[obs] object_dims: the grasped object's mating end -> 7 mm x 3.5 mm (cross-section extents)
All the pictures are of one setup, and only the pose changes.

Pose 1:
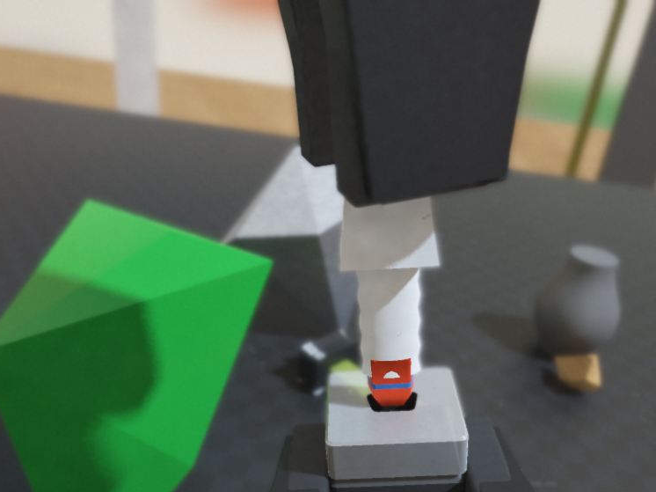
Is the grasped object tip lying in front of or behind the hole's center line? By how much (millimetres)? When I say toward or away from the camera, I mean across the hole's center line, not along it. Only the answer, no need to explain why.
0.0 mm
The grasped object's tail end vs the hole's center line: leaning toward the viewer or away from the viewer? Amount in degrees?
0 degrees

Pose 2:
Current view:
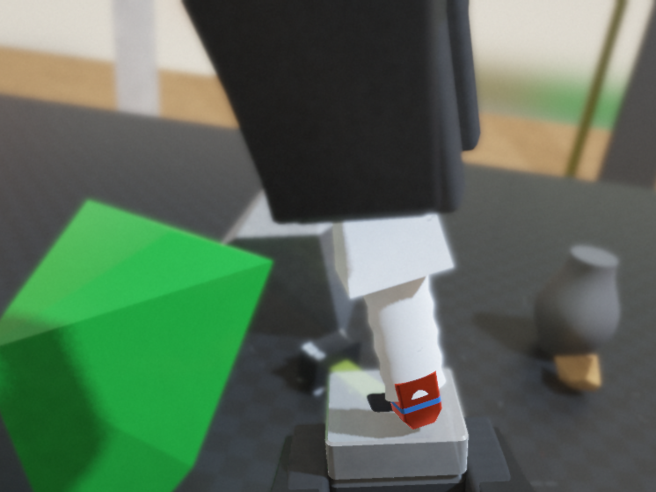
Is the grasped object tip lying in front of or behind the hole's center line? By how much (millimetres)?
6.1 mm in front
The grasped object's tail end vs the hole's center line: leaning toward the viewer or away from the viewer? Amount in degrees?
2 degrees toward

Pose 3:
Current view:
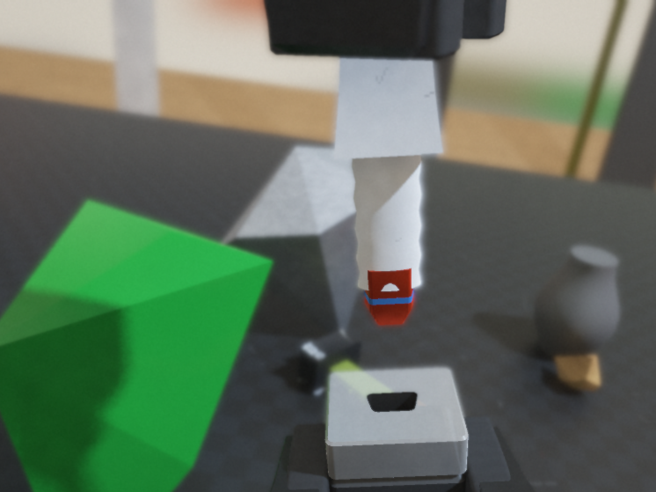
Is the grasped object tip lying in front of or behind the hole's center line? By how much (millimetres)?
0.2 mm in front
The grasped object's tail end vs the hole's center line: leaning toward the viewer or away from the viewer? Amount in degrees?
0 degrees

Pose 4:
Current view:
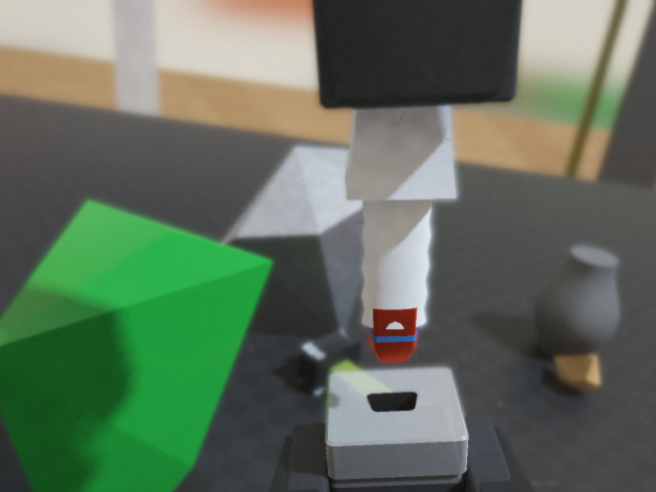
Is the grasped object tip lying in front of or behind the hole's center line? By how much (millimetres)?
2.7 mm in front
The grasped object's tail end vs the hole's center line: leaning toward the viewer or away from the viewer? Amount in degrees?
0 degrees

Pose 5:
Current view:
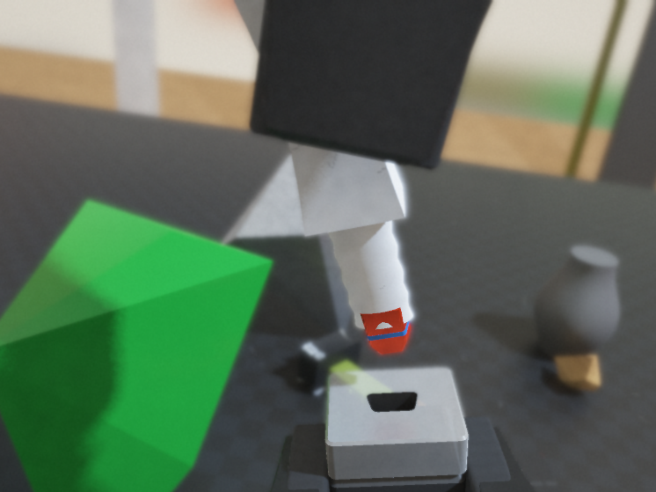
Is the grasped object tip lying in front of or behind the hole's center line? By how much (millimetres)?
3.7 mm behind
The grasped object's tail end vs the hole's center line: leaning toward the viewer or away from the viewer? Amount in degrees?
9 degrees toward

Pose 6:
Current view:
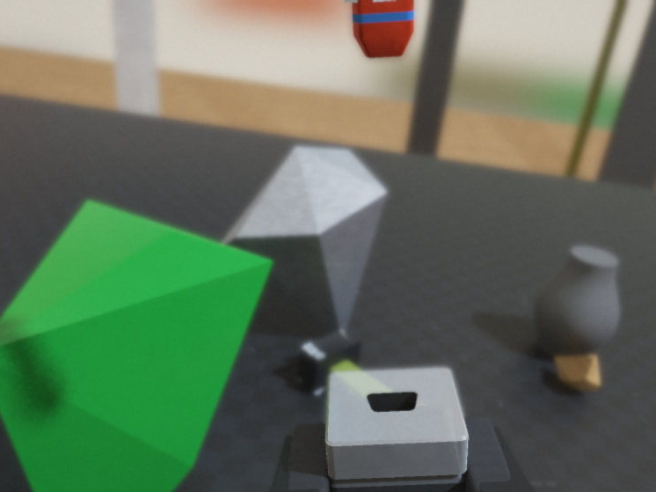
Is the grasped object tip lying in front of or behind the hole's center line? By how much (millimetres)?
0.0 mm
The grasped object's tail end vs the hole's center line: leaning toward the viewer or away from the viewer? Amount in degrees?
0 degrees

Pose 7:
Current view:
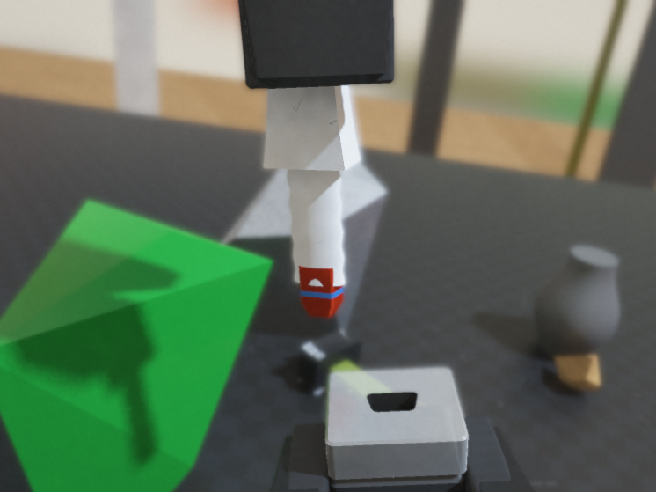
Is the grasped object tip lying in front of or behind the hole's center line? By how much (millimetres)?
12.4 mm behind
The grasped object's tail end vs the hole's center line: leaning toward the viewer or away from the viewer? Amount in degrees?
6 degrees away

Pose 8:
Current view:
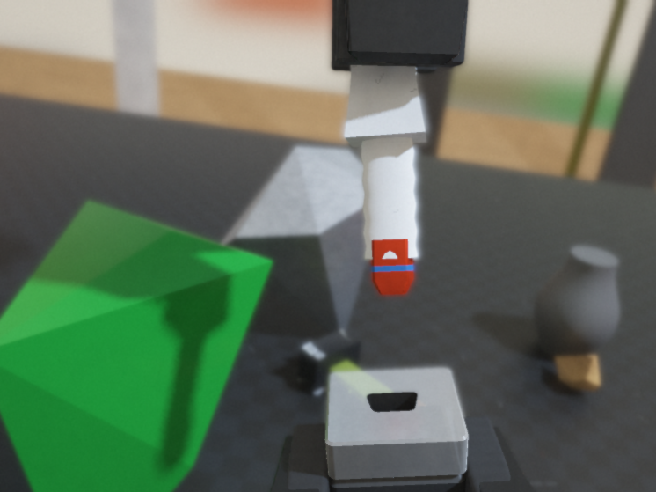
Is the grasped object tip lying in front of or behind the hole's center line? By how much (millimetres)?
11.2 mm behind
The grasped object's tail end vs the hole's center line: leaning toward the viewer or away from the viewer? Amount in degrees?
27 degrees away
